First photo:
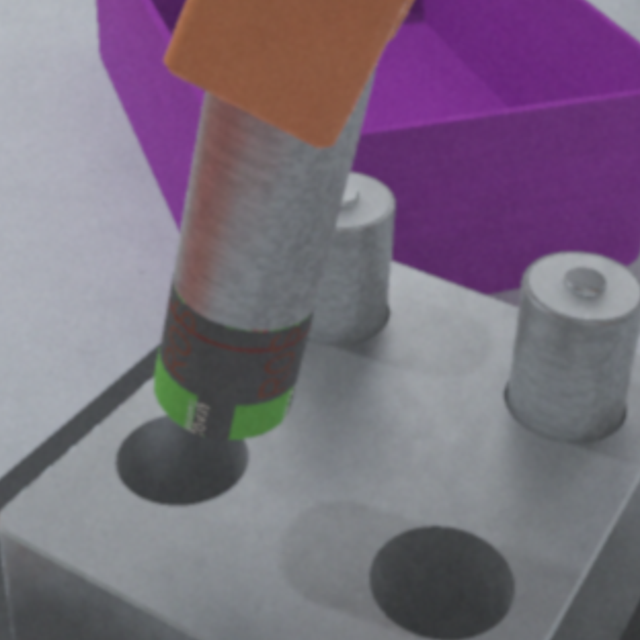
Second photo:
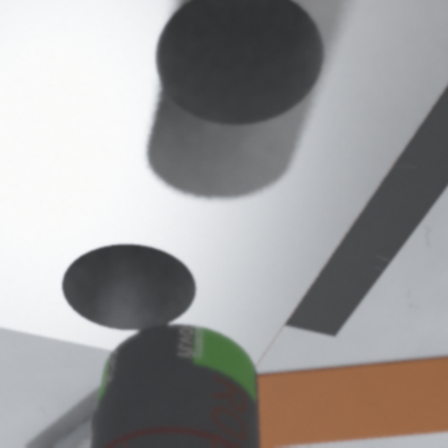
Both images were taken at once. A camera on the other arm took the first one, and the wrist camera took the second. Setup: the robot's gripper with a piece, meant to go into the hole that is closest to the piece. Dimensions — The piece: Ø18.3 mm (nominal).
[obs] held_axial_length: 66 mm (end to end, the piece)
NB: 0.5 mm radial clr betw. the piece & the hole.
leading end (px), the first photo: (222, 392)
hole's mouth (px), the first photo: (182, 457)
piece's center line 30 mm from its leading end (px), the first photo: (263, 205)
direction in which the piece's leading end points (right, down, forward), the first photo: [-0.22, 0.84, 0.50]
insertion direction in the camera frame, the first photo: [-0.05, 0.86, 0.52]
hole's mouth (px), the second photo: (129, 289)
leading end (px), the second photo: (180, 379)
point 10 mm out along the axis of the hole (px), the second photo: (124, 348)
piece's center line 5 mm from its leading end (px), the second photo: (178, 413)
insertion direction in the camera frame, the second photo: [-0.01, -0.62, 0.78]
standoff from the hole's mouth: 20.4 mm
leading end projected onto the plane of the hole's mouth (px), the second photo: (182, 249)
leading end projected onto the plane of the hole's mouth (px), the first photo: (224, 504)
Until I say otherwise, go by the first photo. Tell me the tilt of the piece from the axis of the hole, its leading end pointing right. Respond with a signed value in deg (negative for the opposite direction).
-9.7
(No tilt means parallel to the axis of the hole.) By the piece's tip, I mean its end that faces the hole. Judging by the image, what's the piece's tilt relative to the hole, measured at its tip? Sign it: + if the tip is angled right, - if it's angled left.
-9.7°
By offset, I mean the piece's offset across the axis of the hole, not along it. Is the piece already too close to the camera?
Yes
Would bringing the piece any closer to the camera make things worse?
Yes
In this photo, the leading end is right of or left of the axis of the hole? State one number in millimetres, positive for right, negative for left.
5.7
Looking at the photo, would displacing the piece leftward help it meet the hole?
Yes
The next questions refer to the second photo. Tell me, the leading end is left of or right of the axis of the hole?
right
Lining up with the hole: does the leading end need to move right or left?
left
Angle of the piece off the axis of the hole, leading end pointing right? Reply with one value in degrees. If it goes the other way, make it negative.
2.5
